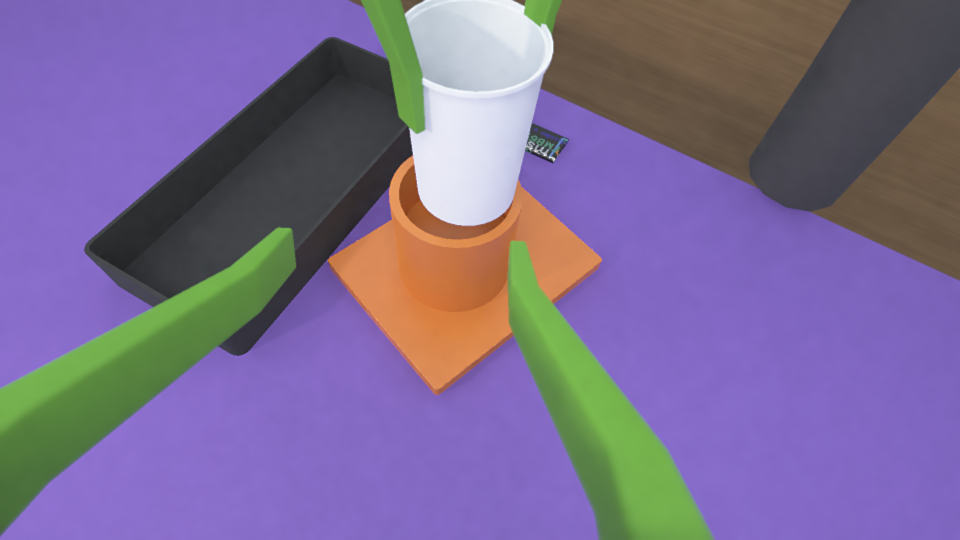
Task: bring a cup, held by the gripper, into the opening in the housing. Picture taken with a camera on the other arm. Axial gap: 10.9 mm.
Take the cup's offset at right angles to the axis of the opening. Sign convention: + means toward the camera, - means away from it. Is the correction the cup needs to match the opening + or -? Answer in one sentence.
The correction is -.
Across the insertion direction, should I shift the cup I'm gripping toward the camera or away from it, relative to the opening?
I should shift it away from the camera.
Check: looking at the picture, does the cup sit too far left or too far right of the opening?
Too far right
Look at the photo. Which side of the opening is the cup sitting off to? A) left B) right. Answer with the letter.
B
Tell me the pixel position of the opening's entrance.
[456, 192]
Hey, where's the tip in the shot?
[466, 186]
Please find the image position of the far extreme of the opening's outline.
[458, 150]
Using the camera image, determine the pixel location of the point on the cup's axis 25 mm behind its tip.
[468, 151]
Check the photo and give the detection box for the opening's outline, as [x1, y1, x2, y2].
[398, 150, 512, 239]
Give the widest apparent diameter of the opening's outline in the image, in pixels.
114
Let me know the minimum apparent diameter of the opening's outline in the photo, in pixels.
88
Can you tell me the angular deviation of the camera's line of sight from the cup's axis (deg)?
40
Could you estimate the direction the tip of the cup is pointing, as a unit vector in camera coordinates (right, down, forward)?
[-0.05, 0.52, 0.85]
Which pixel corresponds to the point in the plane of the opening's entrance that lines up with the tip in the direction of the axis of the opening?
[465, 200]
